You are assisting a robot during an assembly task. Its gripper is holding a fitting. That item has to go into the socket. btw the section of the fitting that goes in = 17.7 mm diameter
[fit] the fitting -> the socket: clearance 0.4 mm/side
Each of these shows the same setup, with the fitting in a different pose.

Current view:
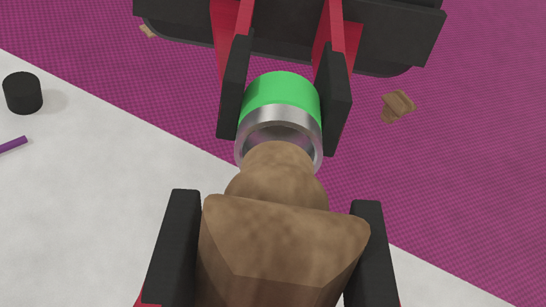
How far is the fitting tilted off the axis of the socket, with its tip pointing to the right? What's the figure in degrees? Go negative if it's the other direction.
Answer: 0
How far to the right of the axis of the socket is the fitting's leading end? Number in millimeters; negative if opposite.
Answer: 0.0

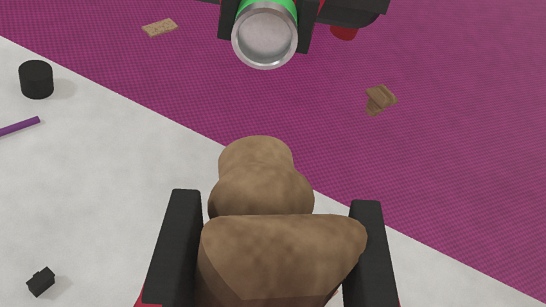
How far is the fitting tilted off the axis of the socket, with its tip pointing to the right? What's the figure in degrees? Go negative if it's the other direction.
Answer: -11
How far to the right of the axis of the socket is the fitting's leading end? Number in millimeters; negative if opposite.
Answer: 0.9

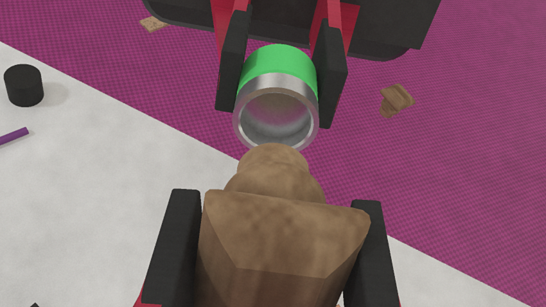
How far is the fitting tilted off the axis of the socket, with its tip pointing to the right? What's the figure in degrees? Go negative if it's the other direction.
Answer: -2

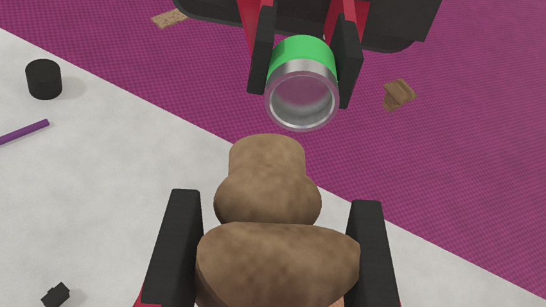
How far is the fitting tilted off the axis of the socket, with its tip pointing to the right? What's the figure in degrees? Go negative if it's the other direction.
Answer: -4
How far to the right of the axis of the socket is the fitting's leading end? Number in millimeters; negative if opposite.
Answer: -8.8

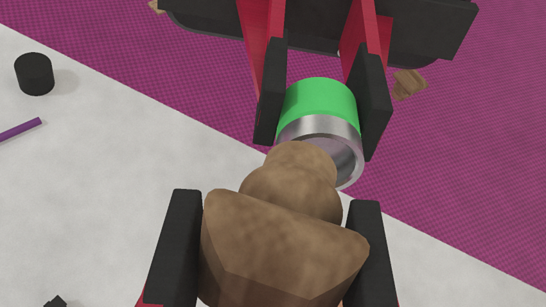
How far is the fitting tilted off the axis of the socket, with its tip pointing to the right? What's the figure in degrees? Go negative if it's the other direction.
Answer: 12
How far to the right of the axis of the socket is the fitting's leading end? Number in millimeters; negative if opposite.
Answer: -4.4

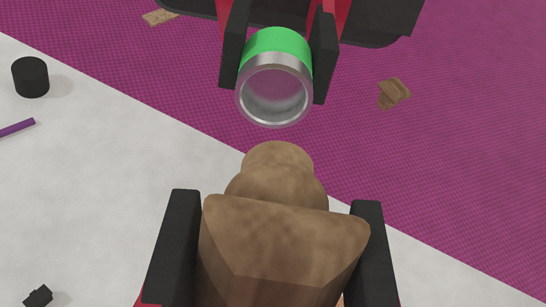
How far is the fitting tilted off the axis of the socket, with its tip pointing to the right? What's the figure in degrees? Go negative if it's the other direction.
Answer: 0
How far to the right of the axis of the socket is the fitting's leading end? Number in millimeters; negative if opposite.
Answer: 2.2

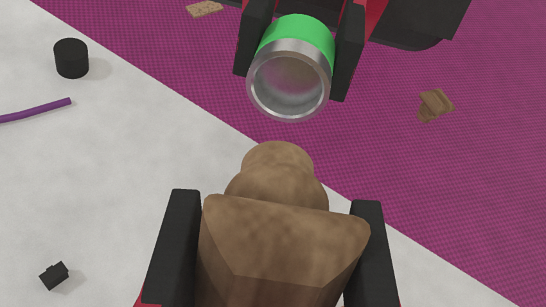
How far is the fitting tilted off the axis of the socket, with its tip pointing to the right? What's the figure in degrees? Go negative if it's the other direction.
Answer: -7
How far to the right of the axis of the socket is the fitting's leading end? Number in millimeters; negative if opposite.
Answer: 2.5

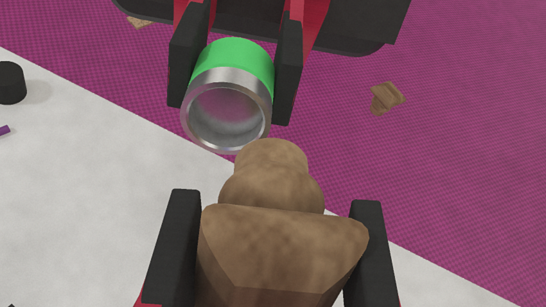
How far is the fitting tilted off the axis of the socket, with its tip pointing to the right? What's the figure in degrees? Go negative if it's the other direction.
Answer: -3
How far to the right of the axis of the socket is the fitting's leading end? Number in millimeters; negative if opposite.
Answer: 12.4
